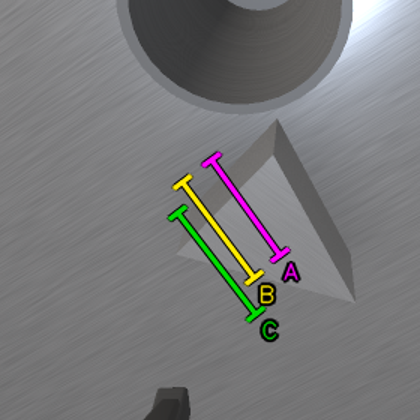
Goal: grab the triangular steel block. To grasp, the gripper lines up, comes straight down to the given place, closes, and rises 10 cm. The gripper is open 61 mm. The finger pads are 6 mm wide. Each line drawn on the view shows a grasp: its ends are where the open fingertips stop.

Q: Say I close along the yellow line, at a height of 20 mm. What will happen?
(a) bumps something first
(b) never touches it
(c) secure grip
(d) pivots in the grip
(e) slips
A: e
